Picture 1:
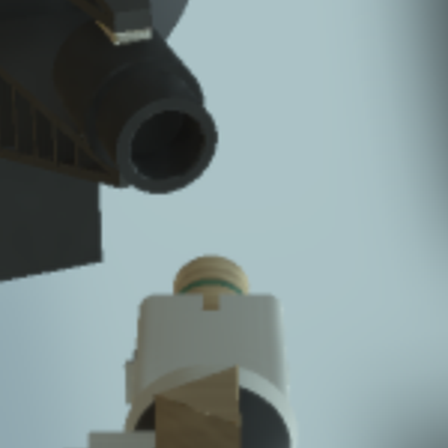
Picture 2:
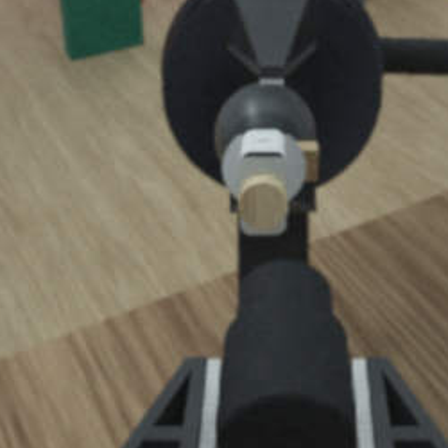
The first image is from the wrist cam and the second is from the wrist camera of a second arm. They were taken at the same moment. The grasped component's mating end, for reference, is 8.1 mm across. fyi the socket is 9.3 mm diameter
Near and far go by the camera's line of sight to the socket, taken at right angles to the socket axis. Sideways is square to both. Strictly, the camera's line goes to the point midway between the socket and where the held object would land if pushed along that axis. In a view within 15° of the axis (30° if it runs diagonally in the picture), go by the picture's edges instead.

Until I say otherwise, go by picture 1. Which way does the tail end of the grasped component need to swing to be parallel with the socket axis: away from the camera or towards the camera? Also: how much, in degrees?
Away, 10 deg
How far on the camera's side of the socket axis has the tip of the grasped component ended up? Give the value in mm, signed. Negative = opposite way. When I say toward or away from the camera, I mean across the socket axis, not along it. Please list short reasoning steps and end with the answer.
Picture 1: tip at (211, 286), socket at (167, 146)
Picture 2: tip at (262, 205), socket at (284, 297)
Let g be the gap along the axis, d the offset away from picture 1's camera, and s the offset to the right in picture 1
s ≈ -4.9 mm
In picture 1 it looks 14.7 mm out along the axis: 0.55 g + 0.84 d + 0.02 s = 14.7
In picture 2 it looks -3.4 mm across the axis (right is positive): -0.87 d + 0.5 s = -3.4
Solving: g = 25.2 mm, d = 1.1 mm
Answer: -1.1
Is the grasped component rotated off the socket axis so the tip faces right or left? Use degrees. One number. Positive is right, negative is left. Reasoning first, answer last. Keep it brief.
Tip at (211, 286)
20 mm back along its center line: (210, 404)
If it were straight, that would be at (283, 395)
The difference has a component of 64.7 px left
At about 10.66 px/mm, that's 64.7 / 10.66 = 6.1 mm
Its tail end leans asin(6.1 / 20) = 18° that way, so its tip points right
Answer: 18
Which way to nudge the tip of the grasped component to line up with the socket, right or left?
Right
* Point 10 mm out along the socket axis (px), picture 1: (195, 184)
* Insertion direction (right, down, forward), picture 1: [-0.36, -0.38, 0.85]
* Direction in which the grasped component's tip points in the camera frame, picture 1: [-0.02, -0.40, 0.91]
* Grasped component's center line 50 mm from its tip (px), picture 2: (265, 138)
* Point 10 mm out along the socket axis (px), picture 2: (284, 249)
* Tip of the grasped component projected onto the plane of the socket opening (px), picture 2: (260, 319)
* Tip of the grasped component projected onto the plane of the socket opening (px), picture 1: (137, 176)
